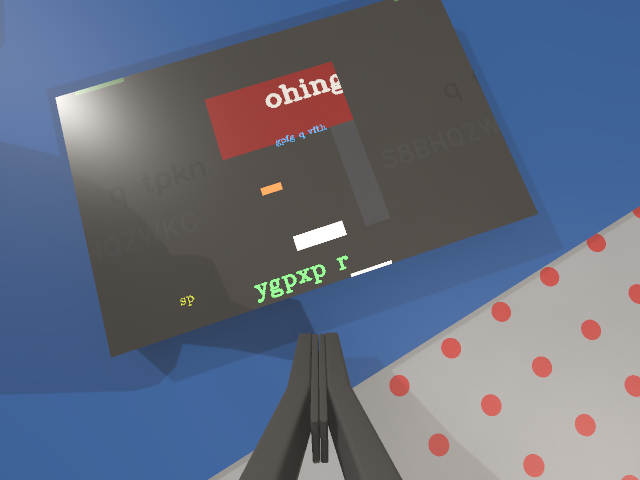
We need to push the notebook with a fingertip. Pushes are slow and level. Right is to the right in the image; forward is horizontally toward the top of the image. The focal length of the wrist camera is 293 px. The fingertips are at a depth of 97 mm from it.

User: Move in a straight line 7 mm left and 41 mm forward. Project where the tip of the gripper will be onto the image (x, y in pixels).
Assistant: [298, 230]

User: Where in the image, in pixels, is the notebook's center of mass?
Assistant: [290, 161]

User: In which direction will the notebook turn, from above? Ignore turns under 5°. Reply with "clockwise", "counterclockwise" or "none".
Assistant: none

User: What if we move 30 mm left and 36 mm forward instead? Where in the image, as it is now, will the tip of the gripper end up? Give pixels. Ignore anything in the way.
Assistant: [233, 244]
